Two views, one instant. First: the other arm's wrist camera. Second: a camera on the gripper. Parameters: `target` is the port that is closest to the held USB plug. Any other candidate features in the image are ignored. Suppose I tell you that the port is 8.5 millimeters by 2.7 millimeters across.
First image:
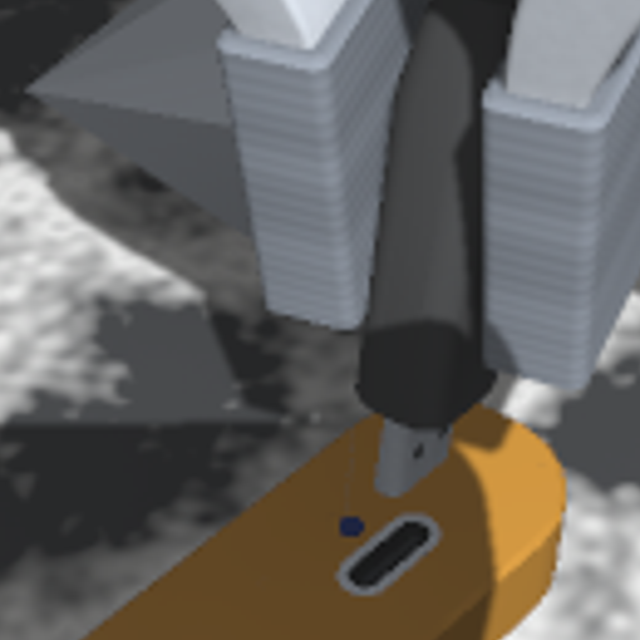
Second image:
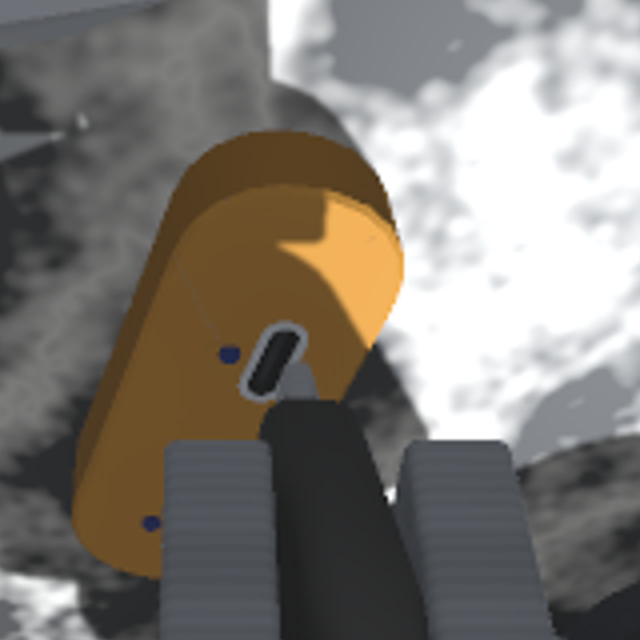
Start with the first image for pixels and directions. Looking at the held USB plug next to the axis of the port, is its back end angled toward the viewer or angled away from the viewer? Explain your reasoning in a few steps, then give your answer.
Leading end at (410, 472)
30 mm back along its center line: (483, 57)
If it were straight, that would be at (419, 97)
The difference has a component of 50.9 px away from the viewer
At about 9.86 px/mm, that's 50.9 / 9.86 = 5.2 mm
Its back end leans asin(5.2 / 30) = 10° that way, so its leading end points toward the viewer
=> away

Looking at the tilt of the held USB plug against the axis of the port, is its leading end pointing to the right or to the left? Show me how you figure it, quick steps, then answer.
Leading end at (410, 472)
30 mm back along its center line: (483, 57)
If it were straight, that would be at (419, 97)
The difference has a component of 65.5 px to the right
At about 16.82 px/mm, that's 65.5 / 16.82 = 3.9 mm
Its back end leans asin(3.9 / 30) = 7° that way, so its leading end points to the left
=> left

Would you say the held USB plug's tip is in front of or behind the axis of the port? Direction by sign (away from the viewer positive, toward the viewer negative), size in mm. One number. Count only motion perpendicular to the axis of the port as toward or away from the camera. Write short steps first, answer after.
The first image: leading end at (410, 472), port at (389, 554)
The second image: leading end at (289, 401), port at (273, 362)
Let g be the gap along the axis, d the offset away from the first image's camera, and s the offset to the right in the first image
s ≈ 1.6 mm
In the first image it looks 6.1 mm out along the axis: 0.67 g + 0.74 d - 0.01 s = 6.1
In the second image it looks 3.4 mm out along the axis: 0.69 g - 0.69 d - 0.2 s = 3.4
Solving: g = 7.2 mm, d = 1.8 mm
=> 1.8

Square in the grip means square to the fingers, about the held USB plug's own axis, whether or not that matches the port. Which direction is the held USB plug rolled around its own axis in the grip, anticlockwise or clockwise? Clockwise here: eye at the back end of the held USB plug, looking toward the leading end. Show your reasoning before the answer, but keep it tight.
Across its leading end, its midline runs from (397, 465) to (424, 478)
Square in the fingers, that would run from (395, 466) to (425, 477)
So it's rolled about 9° clockwise
=> clockwise
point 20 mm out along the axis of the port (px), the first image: (390, 353)
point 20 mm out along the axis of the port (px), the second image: (293, 542)
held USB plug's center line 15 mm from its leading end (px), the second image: (320, 515)
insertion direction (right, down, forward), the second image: [-0.03, -0.61, 0.79]
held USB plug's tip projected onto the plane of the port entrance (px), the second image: (282, 343)
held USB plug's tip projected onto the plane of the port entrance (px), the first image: (409, 537)

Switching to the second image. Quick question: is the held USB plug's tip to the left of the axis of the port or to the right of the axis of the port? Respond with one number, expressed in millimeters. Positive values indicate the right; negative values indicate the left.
1.0

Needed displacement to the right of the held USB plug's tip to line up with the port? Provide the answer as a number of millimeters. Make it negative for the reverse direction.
-1.0
